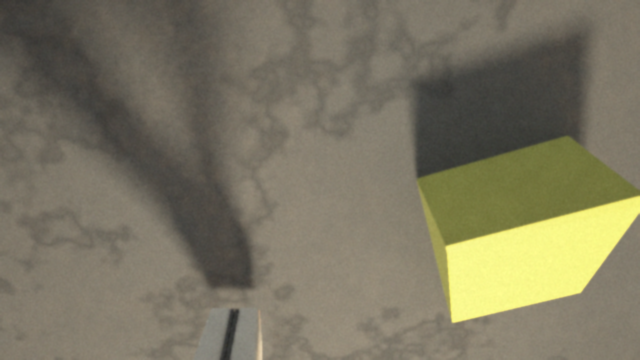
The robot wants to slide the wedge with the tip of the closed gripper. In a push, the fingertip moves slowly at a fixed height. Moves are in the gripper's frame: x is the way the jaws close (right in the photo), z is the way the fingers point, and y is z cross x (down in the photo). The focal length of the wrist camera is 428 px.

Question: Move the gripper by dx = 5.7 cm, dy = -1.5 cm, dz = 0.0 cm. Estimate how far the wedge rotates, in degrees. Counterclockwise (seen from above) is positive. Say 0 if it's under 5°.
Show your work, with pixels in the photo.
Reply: The push goes from (237, 329) to (478, 283).
In the photo, it goes mostly right.
The center of mass is at (513, 238). Projected to the push's height, it's at (518, 246).
The push's line passes below the center of mass.
Pushing right, below the center of mass, turns it counterclockwise.
Answer: 12

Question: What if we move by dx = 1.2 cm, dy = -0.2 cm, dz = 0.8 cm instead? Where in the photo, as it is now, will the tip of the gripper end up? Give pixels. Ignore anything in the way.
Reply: (288, 298)
